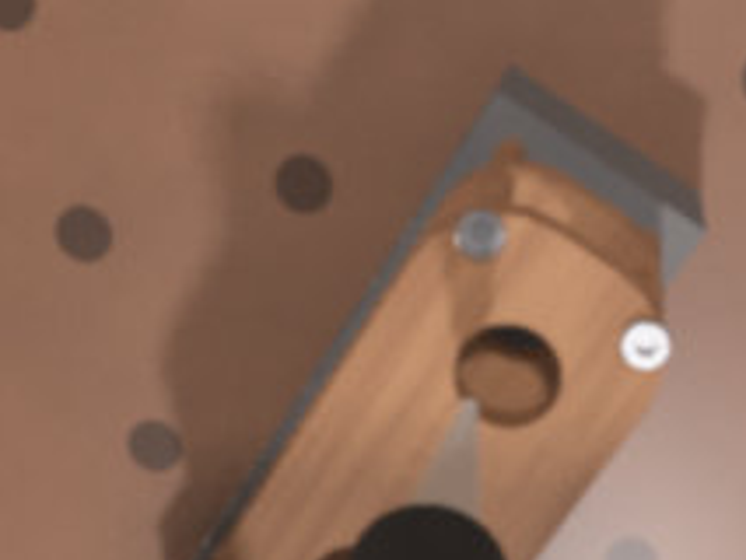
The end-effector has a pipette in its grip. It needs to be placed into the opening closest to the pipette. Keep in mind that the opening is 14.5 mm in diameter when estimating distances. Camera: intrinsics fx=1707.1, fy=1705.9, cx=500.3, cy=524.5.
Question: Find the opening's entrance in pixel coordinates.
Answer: (507, 376)
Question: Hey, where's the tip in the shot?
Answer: (469, 406)
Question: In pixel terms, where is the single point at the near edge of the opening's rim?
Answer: (521, 325)
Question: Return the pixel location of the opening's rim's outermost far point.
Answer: (494, 426)
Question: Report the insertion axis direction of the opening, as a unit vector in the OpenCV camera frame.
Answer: [0.08, -0.39, 0.92]
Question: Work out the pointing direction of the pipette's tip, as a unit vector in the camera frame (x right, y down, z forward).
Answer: [0.06, -0.40, 0.92]
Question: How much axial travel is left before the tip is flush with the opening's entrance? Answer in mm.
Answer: 2.4 mm
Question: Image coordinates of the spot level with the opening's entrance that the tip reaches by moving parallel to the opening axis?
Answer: (471, 399)
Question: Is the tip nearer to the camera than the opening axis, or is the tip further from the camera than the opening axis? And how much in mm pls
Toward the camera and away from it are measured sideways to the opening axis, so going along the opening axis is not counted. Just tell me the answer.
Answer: 4.4 mm further
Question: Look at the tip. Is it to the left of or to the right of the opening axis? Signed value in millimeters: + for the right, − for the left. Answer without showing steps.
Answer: -3.9
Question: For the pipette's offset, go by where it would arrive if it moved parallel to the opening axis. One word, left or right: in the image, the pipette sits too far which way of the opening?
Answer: left
